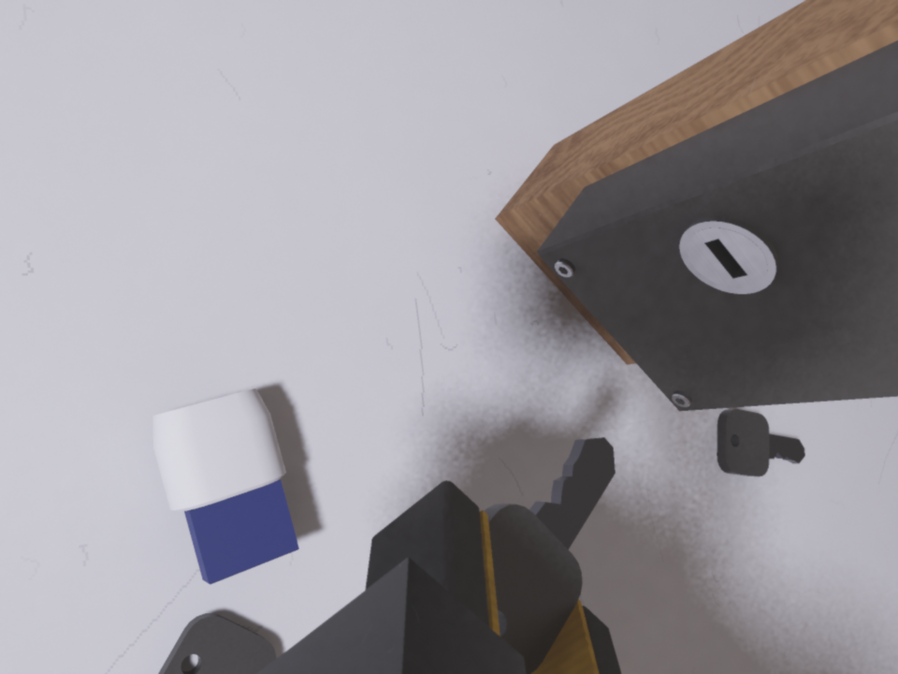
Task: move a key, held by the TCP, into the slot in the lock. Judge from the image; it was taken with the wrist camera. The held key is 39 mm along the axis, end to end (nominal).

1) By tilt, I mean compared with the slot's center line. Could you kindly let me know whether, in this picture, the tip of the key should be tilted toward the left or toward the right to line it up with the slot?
The tip should be tilted toward the left.
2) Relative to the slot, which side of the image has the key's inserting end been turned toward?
Right
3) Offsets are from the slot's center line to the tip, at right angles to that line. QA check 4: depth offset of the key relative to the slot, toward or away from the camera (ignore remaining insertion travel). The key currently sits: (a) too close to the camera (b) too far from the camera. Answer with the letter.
b
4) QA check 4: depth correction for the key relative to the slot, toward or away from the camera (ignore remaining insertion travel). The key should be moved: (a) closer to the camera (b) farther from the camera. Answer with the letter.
a
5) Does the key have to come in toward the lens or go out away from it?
in
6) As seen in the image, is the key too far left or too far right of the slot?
Too far left
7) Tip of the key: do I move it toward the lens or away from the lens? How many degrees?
Toward the lens, 2°
